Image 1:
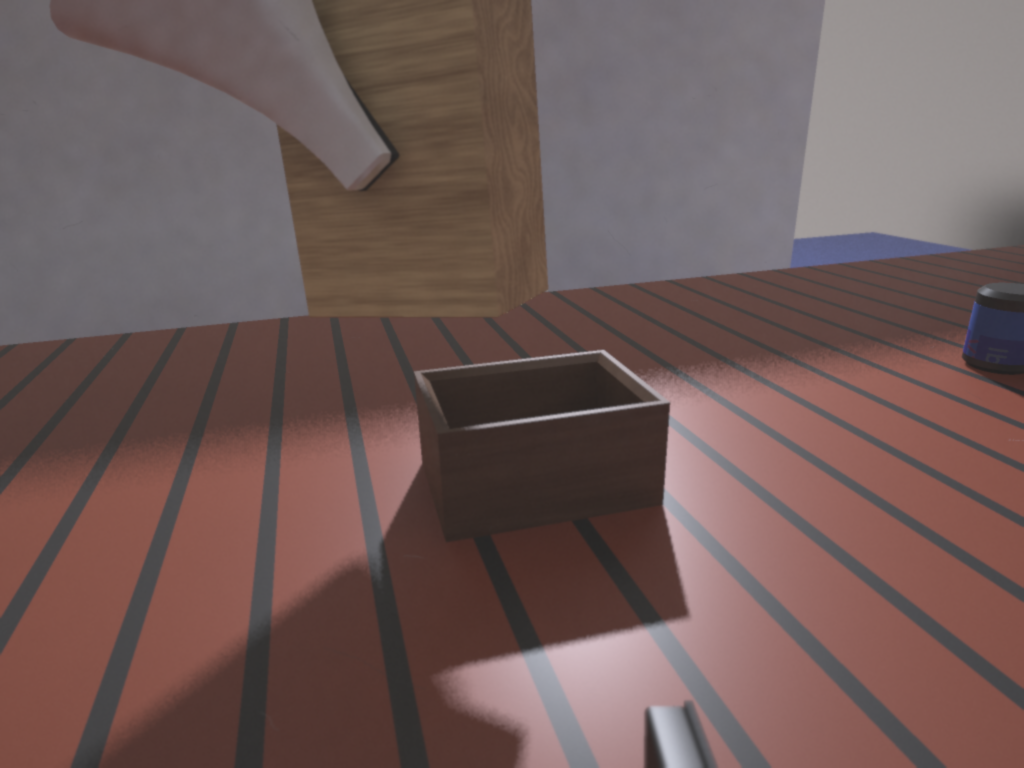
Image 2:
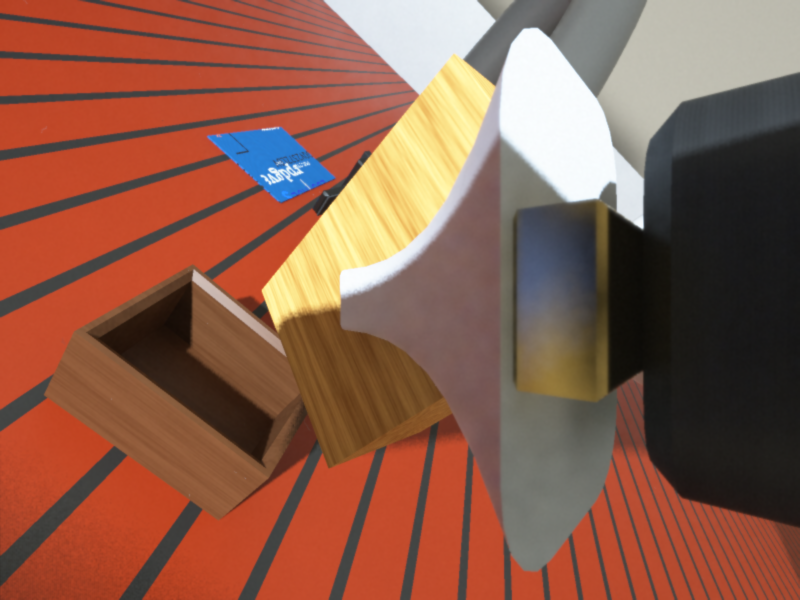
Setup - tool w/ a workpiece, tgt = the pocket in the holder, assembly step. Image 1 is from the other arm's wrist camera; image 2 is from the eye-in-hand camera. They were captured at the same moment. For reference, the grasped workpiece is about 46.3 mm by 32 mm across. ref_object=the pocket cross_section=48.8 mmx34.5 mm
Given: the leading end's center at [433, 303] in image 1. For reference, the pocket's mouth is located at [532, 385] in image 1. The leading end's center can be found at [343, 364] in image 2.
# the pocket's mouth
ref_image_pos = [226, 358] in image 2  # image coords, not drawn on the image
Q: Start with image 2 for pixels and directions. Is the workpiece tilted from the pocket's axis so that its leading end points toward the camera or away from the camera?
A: Away
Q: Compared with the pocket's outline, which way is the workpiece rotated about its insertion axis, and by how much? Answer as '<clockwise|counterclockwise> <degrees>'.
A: clockwise 36.0
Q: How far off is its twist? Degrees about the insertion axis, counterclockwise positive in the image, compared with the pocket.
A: -36.0
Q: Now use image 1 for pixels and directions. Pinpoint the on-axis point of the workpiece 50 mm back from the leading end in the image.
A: [406, 68]
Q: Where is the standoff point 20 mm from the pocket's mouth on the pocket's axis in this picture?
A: [531, 310]
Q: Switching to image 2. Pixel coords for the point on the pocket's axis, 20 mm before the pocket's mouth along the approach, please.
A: [260, 315]
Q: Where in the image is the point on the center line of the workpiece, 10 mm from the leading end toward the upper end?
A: [365, 345]
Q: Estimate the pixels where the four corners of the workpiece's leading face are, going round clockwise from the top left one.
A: [261, 290], [353, 292], [419, 432], [328, 469]
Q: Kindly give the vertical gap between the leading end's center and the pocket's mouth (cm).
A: 2.41 cm
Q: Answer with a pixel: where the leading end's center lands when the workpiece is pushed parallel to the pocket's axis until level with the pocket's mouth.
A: [295, 409]
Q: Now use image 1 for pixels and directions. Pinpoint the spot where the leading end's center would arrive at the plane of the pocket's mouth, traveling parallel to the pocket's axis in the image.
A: [440, 398]
